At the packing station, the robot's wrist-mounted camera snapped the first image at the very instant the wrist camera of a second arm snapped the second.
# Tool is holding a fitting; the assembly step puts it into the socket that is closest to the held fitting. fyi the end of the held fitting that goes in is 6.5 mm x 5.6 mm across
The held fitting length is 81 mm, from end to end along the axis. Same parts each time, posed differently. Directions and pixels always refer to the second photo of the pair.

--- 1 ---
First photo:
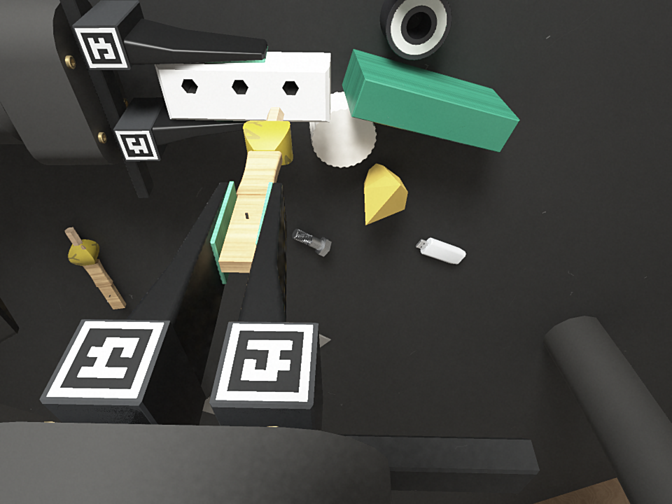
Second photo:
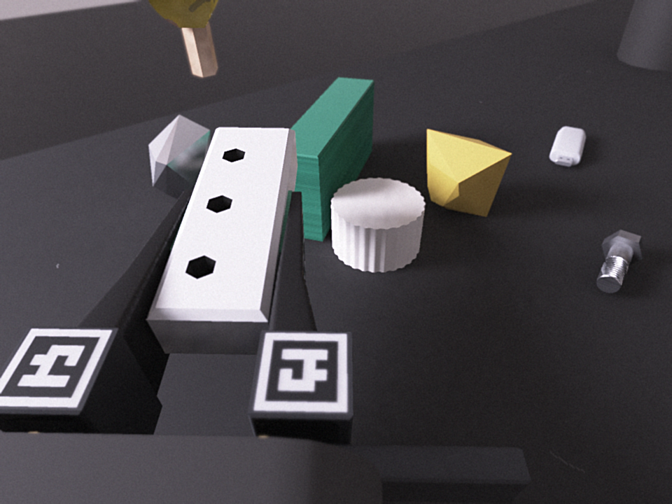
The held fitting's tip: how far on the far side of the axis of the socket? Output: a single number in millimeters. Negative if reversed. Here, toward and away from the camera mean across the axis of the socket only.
-2

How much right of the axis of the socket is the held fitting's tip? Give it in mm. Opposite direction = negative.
-3

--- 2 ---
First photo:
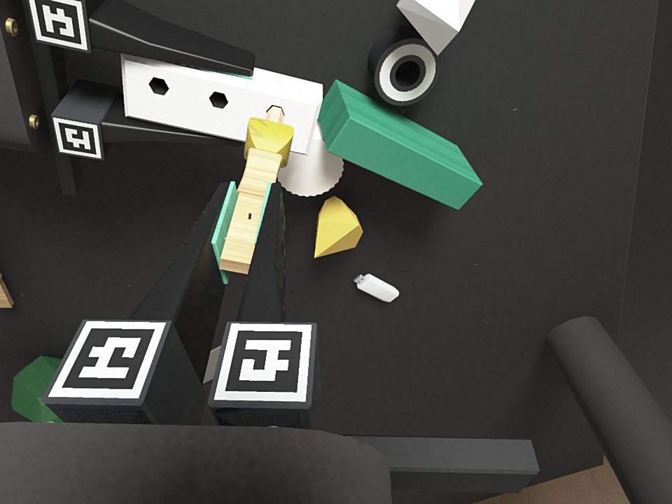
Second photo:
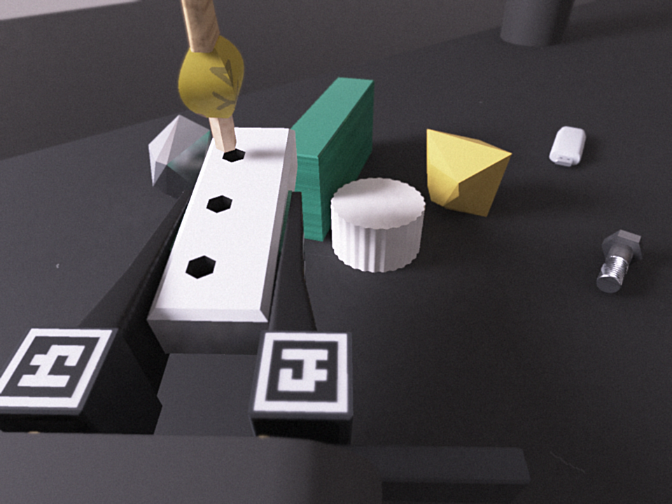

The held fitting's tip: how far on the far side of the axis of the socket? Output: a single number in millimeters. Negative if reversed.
1

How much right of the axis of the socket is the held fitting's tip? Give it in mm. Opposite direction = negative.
-2
